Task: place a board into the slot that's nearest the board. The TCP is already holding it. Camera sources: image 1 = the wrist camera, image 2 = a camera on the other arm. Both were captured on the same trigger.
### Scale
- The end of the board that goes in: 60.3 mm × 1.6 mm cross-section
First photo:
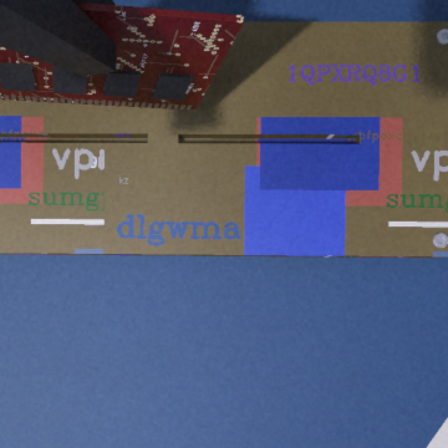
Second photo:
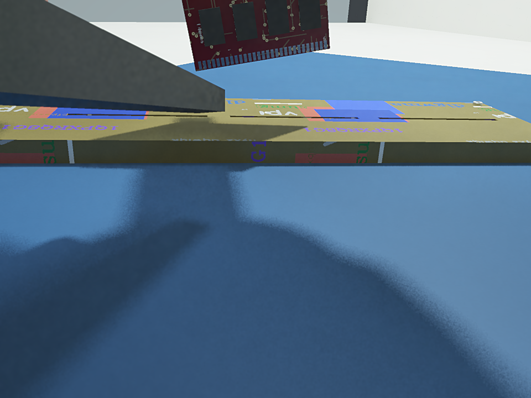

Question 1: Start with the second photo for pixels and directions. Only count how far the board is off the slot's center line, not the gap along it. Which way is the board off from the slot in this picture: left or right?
left
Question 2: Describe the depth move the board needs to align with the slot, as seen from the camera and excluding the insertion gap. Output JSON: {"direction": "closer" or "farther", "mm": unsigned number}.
{"direction": "farther", "mm": 7}
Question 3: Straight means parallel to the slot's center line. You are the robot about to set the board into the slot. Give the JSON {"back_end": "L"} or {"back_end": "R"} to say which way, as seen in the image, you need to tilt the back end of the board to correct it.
{"back_end": "R"}
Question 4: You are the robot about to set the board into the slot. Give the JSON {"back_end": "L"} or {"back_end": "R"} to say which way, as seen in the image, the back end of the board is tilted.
{"back_end": "L"}
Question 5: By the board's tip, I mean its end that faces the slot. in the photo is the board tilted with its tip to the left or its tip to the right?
right
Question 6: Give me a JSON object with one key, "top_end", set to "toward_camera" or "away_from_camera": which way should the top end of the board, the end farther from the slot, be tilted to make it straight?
{"top_end": "away_from_camera"}
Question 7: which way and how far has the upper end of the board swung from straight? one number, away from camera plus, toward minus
-7°
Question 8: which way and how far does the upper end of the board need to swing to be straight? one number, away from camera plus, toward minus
+7°
